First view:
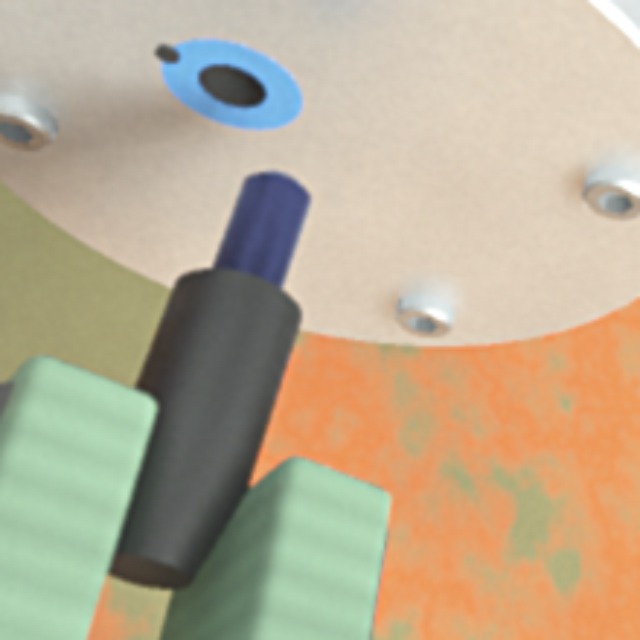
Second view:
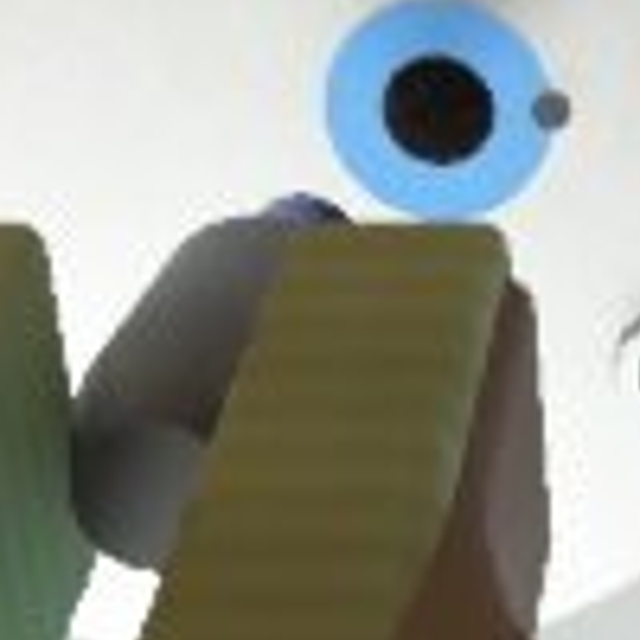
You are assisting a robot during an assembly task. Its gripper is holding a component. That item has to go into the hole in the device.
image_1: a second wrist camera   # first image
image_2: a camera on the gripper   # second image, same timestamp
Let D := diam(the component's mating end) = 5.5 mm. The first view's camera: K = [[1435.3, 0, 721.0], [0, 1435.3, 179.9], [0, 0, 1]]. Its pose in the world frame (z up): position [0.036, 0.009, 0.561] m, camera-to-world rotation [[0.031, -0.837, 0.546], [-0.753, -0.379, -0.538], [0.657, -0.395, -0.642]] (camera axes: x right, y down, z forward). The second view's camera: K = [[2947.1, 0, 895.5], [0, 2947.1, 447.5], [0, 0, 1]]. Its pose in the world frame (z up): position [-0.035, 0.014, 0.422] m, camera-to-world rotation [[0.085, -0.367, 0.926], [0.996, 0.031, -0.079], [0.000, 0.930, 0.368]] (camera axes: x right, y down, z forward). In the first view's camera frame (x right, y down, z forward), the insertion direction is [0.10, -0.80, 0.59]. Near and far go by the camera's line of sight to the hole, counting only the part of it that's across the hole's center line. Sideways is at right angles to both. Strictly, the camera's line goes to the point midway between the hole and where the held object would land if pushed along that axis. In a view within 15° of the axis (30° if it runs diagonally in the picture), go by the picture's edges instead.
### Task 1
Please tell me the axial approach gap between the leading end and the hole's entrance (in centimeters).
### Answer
0.93
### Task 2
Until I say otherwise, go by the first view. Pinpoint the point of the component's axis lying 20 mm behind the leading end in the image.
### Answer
[200, 411]
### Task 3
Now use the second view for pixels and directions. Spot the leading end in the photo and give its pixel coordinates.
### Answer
[306, 243]
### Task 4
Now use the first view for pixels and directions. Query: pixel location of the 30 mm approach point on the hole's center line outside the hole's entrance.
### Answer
[106, 410]
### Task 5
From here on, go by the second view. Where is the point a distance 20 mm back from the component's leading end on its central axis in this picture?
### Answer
[219, 389]
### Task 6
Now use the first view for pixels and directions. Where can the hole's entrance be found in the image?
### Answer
[232, 86]
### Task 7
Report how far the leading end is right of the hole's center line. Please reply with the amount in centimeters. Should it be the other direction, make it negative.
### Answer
0.61
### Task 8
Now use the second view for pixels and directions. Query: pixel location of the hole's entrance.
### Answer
[438, 110]
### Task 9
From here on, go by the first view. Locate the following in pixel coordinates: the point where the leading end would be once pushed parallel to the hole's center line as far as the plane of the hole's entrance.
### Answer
[311, 94]
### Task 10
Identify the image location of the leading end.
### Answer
[280, 184]
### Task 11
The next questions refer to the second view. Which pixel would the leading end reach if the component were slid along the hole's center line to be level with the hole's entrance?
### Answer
[340, 187]
